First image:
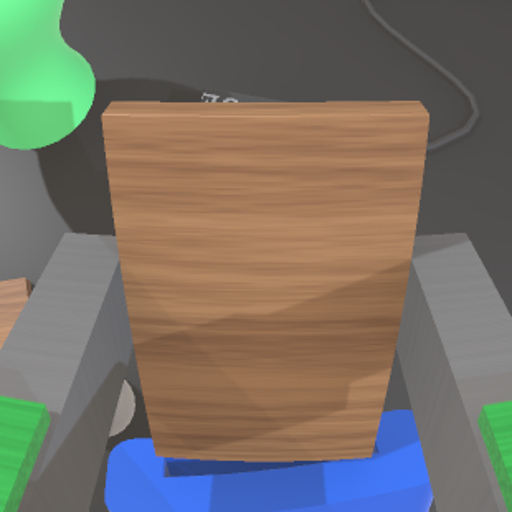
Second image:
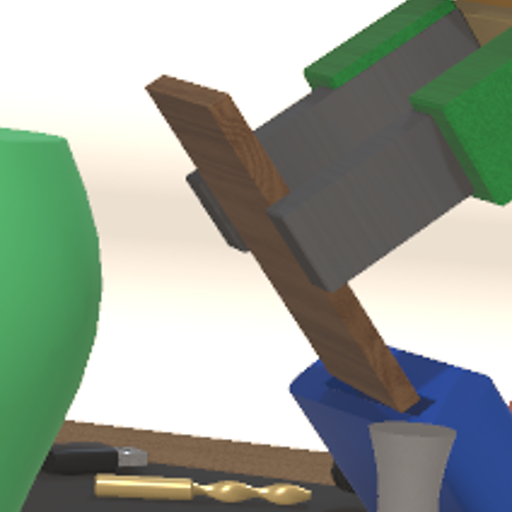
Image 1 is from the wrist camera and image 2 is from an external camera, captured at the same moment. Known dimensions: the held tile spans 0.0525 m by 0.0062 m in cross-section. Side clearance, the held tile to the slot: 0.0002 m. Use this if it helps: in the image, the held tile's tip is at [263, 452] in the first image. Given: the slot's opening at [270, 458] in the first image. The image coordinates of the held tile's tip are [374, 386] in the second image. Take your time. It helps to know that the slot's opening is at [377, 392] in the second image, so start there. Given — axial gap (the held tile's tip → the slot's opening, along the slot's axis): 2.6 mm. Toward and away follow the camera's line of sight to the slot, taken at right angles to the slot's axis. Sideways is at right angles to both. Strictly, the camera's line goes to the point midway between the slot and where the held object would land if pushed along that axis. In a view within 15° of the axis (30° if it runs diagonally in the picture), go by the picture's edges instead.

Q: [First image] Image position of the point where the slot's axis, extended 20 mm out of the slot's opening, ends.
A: [268, 412]
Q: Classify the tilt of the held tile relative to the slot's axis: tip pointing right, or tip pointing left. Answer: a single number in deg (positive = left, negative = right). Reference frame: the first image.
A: 2.4
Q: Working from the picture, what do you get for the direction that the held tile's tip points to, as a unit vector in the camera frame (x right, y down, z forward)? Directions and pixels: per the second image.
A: [0.42, 0.76, 0.50]
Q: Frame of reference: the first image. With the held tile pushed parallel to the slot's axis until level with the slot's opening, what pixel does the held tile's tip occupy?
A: [264, 457]
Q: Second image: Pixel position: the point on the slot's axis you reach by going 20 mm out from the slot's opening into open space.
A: [339, 332]
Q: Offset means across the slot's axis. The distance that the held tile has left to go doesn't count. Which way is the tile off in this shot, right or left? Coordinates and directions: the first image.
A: It's off to the left.
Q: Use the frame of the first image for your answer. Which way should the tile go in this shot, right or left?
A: It should go right.
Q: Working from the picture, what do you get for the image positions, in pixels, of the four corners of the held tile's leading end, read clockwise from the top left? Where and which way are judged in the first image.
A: [159, 438], [368, 438], [371, 457], [156, 456]
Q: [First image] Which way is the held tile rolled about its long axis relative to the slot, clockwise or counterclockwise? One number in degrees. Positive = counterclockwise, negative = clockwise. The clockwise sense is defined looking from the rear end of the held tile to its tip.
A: -6.8
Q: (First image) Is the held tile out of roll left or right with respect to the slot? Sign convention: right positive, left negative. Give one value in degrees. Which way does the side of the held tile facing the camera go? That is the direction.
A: -6.8
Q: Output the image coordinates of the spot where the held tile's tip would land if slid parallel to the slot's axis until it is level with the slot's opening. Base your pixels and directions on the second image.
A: [378, 394]
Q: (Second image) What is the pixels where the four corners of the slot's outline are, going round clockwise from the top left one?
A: [322, 384], [340, 369], [435, 400], [417, 416]
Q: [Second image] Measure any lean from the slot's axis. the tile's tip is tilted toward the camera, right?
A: yes
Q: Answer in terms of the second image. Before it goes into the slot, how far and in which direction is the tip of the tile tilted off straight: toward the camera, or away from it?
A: 2.5° toward the camera
